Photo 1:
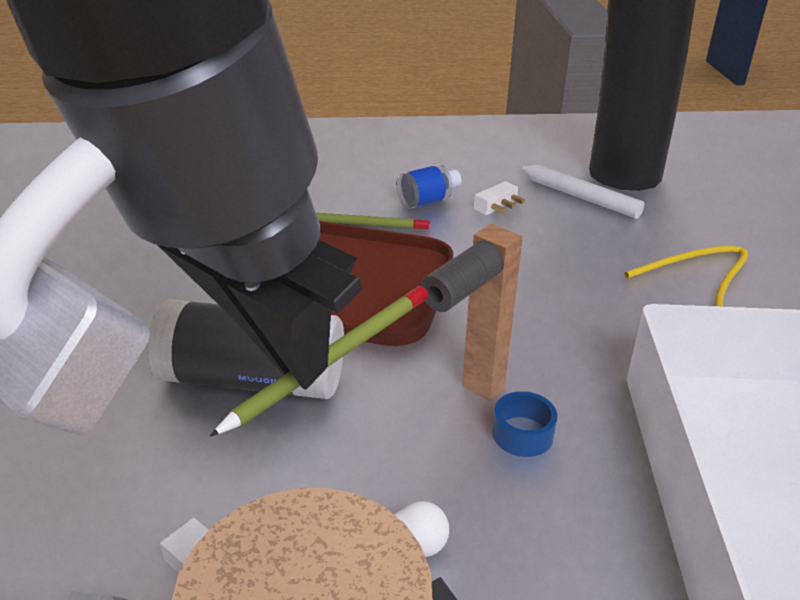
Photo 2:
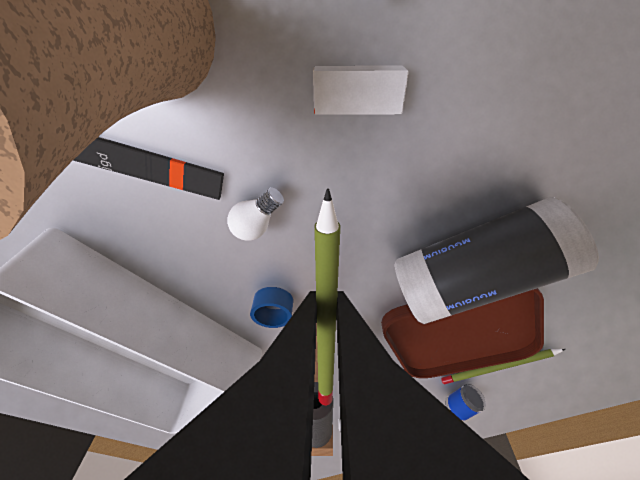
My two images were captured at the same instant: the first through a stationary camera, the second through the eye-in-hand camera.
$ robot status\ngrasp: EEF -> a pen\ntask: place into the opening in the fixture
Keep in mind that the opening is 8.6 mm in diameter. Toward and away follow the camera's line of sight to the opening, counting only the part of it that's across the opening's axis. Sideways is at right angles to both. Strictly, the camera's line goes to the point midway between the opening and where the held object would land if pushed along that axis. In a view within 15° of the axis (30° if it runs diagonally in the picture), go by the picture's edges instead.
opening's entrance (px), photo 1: (435, 294)
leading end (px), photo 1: (423, 292)
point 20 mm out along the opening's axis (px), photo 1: (408, 313)
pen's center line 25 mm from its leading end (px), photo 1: (388, 315)
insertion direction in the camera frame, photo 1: [0.64, -0.43, 0.63]
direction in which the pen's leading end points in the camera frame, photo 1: [0.65, -0.43, 0.63]
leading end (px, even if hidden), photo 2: (325, 398)
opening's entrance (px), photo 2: (315, 400)
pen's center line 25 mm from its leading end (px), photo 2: (325, 376)
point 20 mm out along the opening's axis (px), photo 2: (314, 383)
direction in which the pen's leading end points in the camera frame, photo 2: [-0.01, 0.78, 0.63]
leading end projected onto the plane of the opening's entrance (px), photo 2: (325, 400)
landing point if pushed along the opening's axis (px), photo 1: (426, 289)
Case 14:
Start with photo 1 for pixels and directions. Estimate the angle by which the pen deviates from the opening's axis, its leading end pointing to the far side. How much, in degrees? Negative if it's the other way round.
-0.3
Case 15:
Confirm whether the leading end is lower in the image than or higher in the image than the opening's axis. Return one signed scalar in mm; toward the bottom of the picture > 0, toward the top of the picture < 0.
-4.2
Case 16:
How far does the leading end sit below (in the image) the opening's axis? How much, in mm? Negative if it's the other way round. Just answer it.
-4.2
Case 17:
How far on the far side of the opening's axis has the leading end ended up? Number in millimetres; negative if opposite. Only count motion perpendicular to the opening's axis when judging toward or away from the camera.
+3.5
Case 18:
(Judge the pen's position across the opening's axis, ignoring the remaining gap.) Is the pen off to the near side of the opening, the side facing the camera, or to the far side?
far
